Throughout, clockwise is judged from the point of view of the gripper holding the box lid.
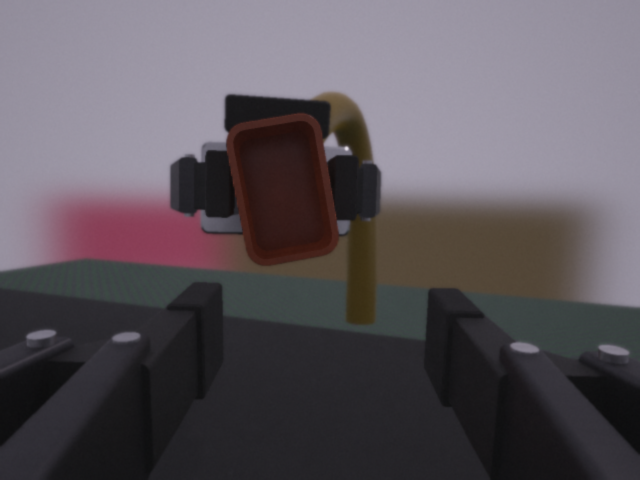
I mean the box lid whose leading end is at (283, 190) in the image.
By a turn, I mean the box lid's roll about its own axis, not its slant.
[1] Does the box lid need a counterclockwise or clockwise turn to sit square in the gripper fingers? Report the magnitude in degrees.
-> counterclockwise, 12°
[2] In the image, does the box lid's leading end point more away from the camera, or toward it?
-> toward
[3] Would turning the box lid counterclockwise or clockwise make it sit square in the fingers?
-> counterclockwise
